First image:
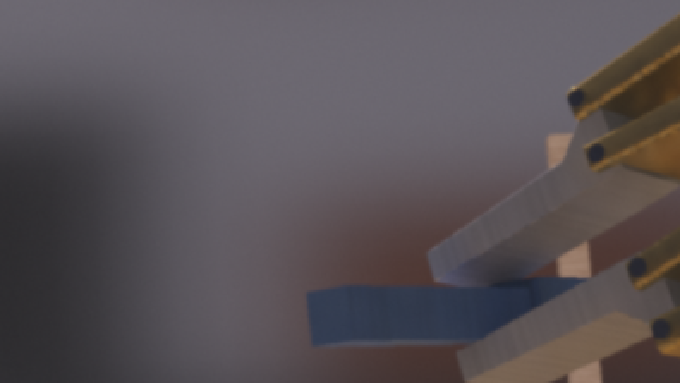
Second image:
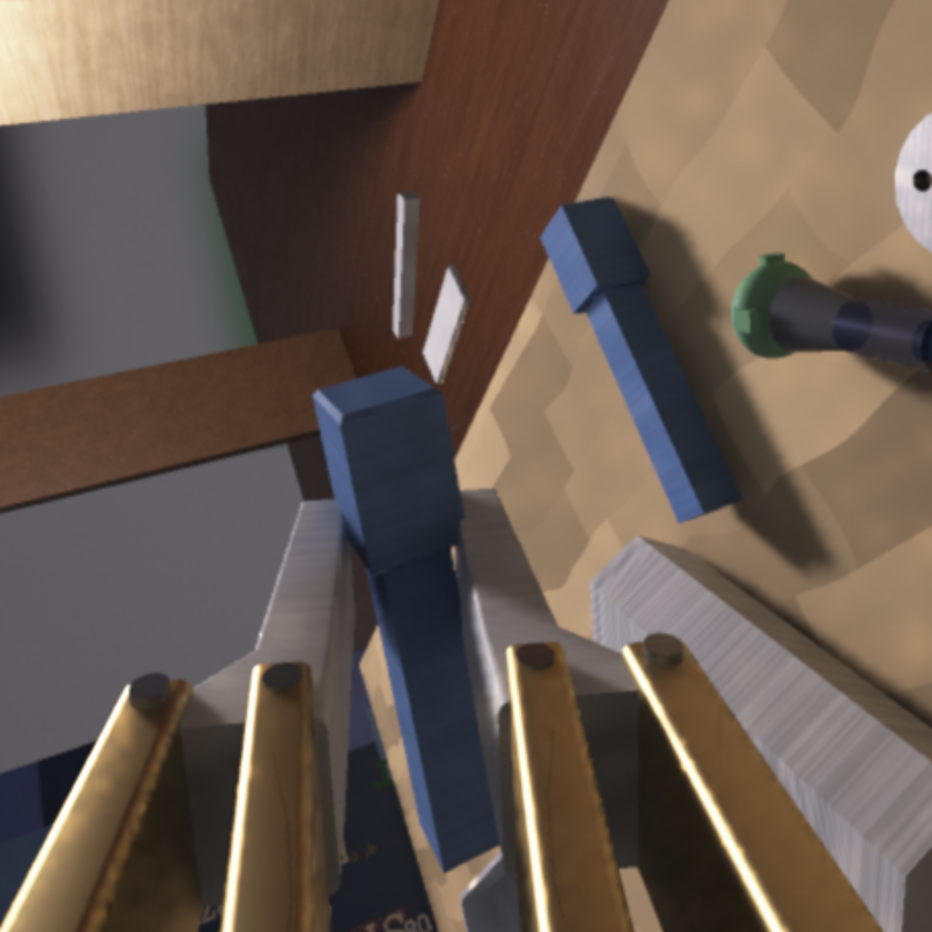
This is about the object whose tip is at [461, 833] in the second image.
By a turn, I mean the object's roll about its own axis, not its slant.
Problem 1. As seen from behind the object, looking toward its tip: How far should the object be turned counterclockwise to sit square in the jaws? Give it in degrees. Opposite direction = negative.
-18
